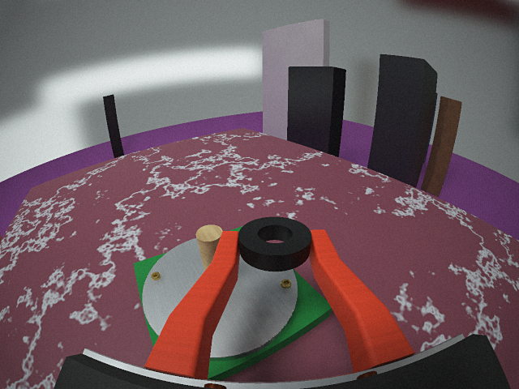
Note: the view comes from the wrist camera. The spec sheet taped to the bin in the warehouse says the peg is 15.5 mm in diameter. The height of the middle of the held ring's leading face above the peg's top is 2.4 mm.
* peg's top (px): [209, 232]
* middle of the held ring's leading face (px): [274, 249]
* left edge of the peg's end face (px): [196, 233]
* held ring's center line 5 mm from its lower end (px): [274, 240]
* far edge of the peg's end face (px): [209, 224]
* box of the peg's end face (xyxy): [196, 224, 222, 241]
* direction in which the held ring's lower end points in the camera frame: [0.01, 0.93, 0.37]
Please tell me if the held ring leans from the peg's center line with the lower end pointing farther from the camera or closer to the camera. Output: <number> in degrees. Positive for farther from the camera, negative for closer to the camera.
-8
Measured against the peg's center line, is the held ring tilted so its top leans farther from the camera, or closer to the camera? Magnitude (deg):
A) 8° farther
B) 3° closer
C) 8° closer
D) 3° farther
A
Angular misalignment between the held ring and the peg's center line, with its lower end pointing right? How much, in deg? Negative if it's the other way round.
-1
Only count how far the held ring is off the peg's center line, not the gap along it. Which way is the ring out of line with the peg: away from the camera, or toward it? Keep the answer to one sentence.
It is out of line toward the camera.
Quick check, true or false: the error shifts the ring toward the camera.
True
